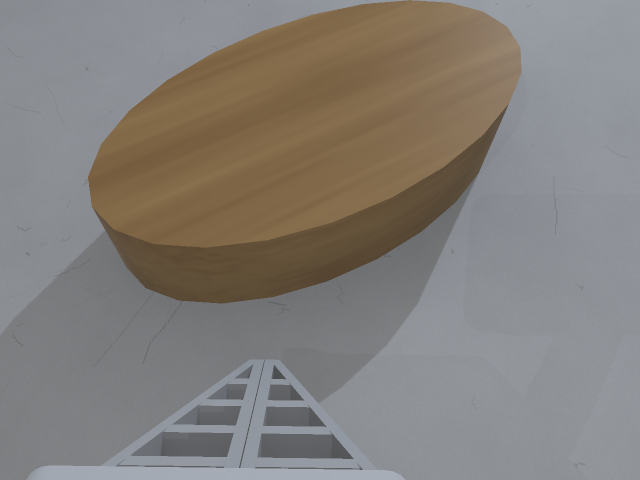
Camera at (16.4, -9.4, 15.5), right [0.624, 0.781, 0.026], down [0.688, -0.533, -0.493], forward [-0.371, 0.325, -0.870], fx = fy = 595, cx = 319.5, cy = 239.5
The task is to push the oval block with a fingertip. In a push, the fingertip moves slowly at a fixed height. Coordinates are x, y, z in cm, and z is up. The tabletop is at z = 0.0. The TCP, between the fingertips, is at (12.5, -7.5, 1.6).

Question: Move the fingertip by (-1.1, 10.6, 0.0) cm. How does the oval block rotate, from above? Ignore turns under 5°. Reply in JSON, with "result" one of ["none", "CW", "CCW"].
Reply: {"result": "none"}
